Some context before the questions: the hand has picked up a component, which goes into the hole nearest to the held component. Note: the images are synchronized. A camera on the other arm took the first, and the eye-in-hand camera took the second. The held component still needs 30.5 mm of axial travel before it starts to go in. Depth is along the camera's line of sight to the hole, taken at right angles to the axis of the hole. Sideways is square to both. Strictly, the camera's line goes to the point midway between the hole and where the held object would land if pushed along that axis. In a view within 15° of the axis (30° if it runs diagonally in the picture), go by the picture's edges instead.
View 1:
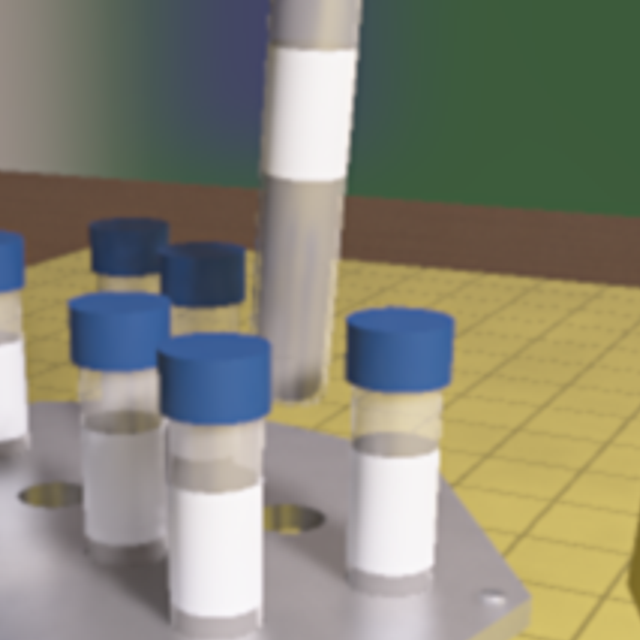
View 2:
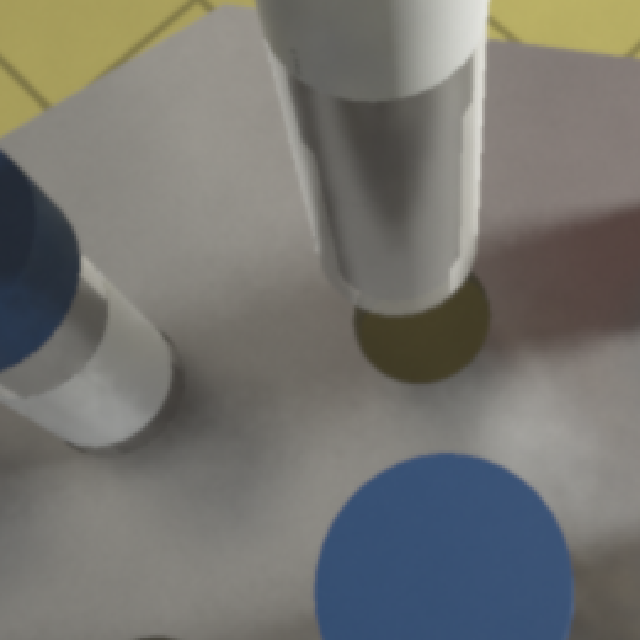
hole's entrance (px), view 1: (287, 518)
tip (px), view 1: (286, 393)
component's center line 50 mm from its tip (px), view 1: (302, 169)
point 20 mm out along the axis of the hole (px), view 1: (288, 436)
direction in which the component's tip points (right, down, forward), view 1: [-0.05, 0.88, 0.47]
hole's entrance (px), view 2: (421, 316)
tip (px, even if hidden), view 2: (397, 243)
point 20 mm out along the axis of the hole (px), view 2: (403, 266)
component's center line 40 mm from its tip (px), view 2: (380, 64)
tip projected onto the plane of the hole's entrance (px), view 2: (426, 323)
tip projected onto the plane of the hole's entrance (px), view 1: (284, 519)
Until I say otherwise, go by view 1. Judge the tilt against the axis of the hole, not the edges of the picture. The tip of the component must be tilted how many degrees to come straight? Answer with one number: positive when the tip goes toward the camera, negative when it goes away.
+4°
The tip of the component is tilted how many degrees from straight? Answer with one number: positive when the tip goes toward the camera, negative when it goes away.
-4°
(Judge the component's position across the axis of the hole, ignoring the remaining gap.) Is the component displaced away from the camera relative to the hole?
No
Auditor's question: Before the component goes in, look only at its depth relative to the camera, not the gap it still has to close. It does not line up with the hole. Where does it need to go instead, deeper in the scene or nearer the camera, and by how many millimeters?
Deeper in the scene, 0.9 mm
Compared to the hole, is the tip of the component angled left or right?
Left.
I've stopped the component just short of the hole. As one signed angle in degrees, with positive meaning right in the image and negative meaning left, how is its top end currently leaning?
3°
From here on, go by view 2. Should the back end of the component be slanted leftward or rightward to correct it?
It should be slanted leftward.
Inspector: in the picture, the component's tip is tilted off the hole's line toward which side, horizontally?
Left
